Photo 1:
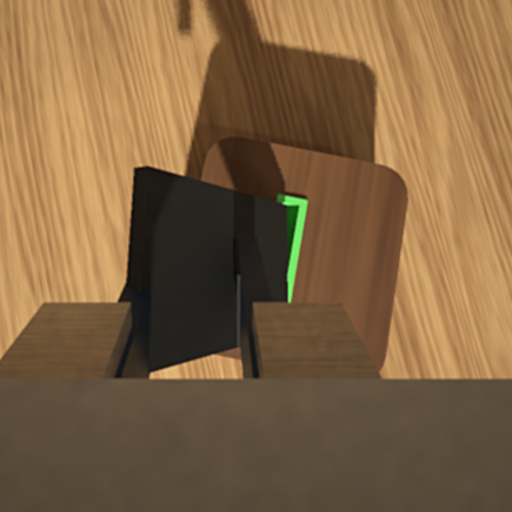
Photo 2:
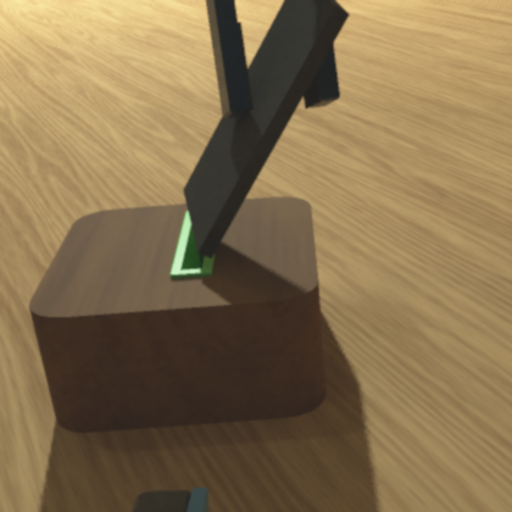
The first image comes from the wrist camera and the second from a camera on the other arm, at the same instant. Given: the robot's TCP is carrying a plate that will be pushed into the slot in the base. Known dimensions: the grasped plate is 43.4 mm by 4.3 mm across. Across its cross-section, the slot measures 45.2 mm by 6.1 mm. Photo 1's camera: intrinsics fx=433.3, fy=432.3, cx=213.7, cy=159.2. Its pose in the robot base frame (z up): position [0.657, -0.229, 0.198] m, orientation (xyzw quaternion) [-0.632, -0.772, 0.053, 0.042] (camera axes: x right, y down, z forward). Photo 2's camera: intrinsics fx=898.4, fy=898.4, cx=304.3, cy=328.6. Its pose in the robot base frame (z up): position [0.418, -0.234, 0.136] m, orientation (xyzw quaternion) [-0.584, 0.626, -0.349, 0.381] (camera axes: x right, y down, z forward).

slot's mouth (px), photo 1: (280, 264)
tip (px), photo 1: (282, 266)
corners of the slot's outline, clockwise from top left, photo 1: (283, 201), (299, 205), (278, 329), (261, 326)
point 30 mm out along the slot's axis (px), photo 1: (296, 275)
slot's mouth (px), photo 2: (197, 238)
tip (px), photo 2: (196, 222)
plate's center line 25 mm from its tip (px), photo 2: (235, 150)
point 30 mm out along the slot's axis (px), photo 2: (184, 140)
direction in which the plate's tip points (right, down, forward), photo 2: [-0.50, 0.78, 0.37]
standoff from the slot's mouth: 5.1 mm
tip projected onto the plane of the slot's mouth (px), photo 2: (198, 238)
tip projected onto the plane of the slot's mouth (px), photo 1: (280, 264)

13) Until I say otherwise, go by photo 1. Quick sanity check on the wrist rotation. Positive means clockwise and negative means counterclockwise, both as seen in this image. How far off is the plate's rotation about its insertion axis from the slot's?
-11°

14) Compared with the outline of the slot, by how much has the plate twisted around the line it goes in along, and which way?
Anticlockwise, 11°.

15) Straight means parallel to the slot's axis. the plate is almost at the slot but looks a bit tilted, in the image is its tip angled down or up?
its tip is angled down.

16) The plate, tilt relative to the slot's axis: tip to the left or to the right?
right

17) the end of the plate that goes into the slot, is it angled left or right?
right
